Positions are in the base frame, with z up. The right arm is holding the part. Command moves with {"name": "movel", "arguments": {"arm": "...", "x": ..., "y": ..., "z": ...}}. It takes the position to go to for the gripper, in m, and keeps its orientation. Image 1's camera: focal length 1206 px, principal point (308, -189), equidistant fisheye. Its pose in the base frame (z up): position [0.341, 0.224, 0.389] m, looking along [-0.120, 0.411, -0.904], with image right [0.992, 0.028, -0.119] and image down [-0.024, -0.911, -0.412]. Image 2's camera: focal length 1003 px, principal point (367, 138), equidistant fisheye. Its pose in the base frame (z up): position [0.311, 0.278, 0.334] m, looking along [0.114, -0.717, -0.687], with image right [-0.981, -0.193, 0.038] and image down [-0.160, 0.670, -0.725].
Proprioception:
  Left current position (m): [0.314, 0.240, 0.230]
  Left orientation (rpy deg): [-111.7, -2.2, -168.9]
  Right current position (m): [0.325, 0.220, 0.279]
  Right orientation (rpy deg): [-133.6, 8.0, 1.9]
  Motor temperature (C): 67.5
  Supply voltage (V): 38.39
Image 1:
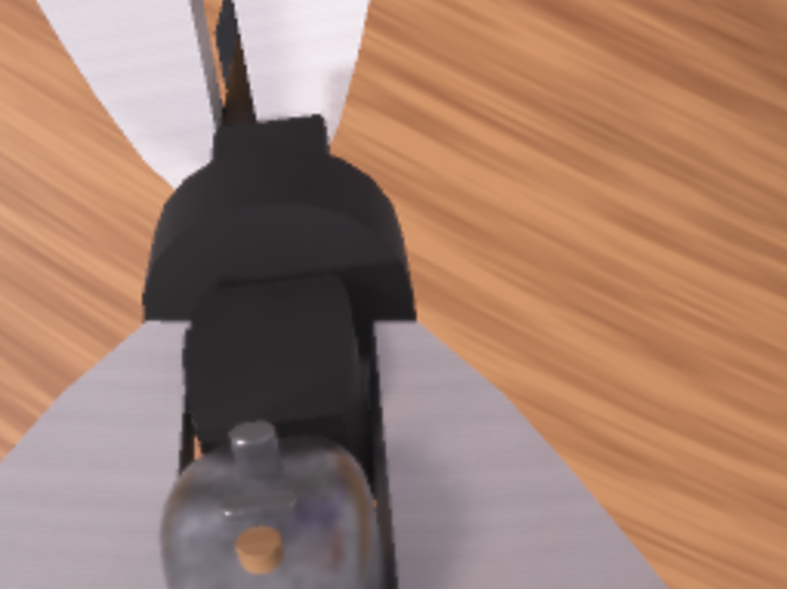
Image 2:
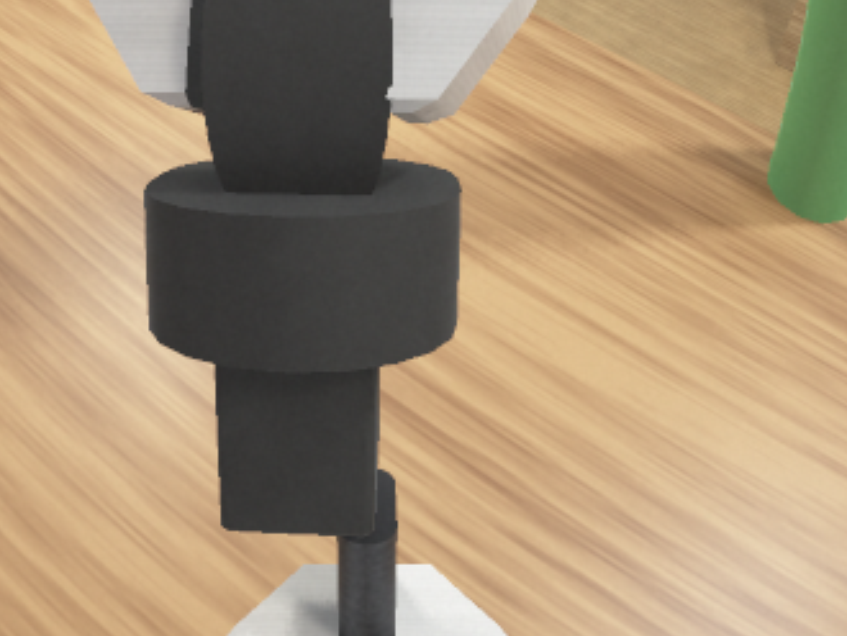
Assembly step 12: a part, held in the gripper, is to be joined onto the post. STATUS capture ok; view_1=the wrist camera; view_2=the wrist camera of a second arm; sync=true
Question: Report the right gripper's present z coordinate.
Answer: 0.279

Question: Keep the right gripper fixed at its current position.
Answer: {"name": "movel", "arguments": {"arm": "right", "x": 0.325, "y": 0.220, "z": 0.279}}
